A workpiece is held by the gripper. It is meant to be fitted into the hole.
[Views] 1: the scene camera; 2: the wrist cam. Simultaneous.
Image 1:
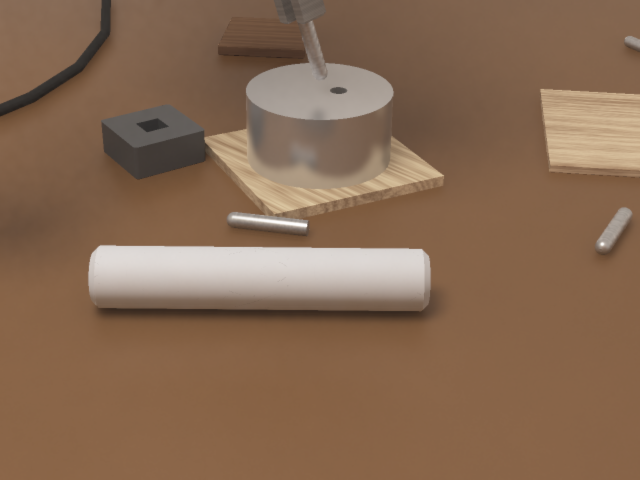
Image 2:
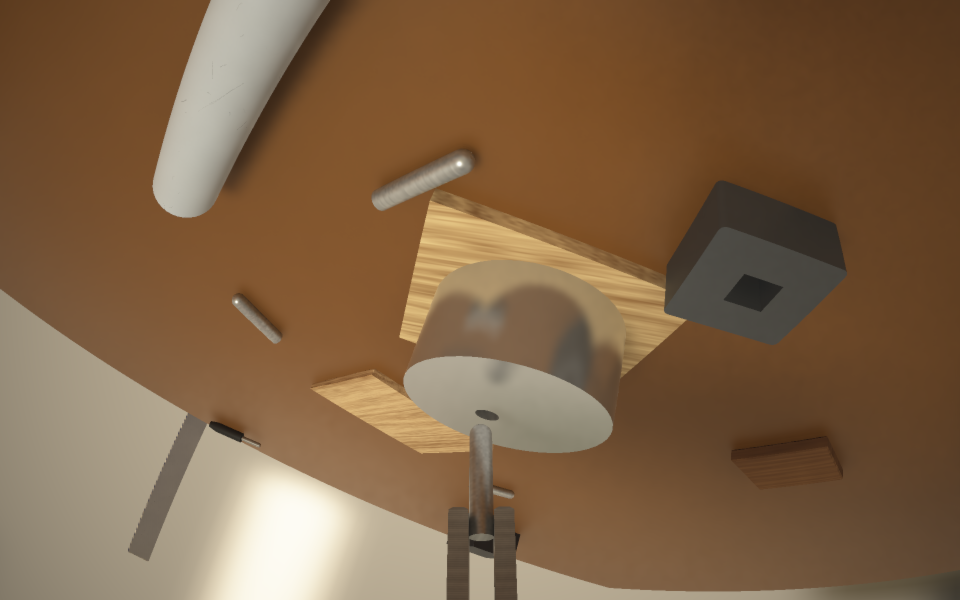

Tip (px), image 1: (322, 79)
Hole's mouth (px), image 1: (338, 90)
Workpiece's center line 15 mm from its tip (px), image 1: (310, 41)
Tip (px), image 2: (480, 425)
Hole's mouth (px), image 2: (487, 415)
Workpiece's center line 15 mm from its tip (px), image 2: (481, 480)
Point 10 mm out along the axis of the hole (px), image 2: (477, 449)
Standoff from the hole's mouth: 6.3 mm
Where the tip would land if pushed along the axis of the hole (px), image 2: (487, 403)
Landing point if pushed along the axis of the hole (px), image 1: (321, 95)

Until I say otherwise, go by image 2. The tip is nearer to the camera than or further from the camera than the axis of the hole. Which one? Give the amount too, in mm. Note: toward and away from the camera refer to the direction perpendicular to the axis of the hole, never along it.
Nearer, 8.1 mm

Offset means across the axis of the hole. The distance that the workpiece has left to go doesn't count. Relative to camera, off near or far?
Near

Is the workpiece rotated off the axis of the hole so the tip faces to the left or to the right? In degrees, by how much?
Left, 14.0 degrees

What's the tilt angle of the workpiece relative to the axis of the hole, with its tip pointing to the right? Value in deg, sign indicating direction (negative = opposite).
-14.0

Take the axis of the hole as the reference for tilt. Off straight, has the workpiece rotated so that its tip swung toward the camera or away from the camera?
Away from the camera

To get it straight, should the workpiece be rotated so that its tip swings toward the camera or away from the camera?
Toward the camera
